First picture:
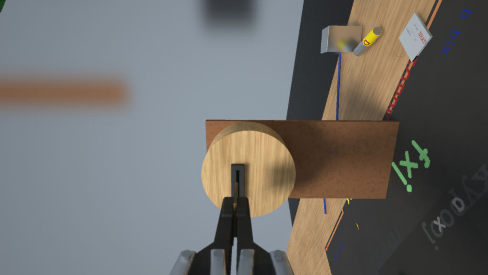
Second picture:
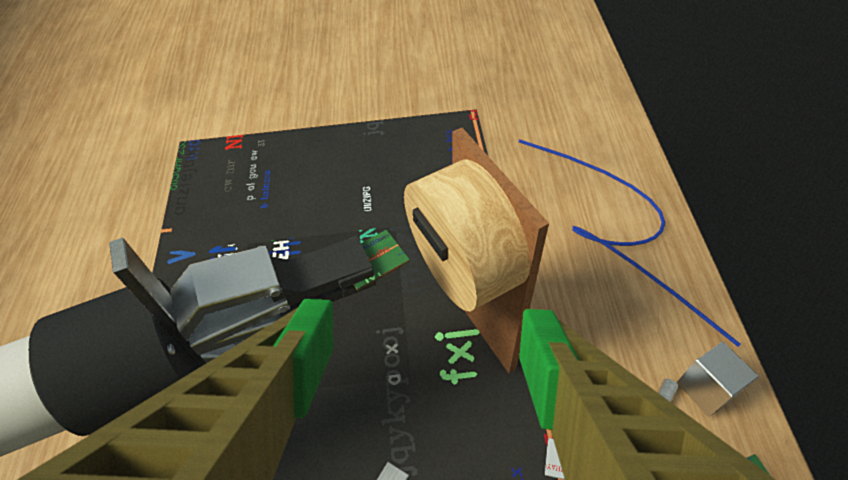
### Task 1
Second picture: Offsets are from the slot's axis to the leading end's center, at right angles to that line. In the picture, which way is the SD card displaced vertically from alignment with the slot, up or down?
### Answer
Up

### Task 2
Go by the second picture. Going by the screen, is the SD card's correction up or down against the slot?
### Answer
The correction is down on the screen.

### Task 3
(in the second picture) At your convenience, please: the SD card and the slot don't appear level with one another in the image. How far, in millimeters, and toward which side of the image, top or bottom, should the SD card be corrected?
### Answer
Toward the bottom, 2.2 mm

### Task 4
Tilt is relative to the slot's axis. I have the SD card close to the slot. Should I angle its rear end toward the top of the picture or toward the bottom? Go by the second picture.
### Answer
Top

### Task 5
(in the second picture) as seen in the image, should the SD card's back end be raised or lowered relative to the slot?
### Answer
it should be raised.

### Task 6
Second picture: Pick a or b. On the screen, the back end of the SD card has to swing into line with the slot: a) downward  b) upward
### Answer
b
